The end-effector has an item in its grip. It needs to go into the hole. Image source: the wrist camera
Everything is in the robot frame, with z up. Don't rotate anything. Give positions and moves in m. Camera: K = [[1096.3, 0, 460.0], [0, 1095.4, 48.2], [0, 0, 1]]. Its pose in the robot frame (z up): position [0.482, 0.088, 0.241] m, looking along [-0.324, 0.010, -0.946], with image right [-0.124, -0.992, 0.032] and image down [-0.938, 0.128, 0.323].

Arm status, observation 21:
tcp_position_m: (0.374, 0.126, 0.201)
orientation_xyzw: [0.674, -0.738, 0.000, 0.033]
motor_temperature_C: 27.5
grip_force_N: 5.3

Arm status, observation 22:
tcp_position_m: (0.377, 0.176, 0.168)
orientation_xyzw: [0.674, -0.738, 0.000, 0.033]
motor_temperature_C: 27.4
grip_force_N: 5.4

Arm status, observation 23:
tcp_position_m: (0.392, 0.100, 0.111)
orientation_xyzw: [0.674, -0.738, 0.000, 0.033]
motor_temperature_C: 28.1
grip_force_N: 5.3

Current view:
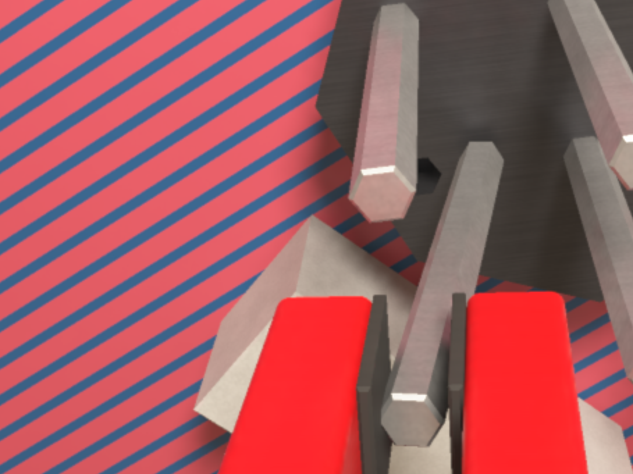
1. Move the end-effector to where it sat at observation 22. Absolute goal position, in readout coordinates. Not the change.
(0.377, 0.176, 0.168)

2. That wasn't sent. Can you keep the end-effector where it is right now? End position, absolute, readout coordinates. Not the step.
(0.392, 0.100, 0.111)

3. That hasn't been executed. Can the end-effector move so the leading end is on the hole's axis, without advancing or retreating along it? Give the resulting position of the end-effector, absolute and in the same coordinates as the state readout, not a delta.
(0.388, 0.113, 0.111)
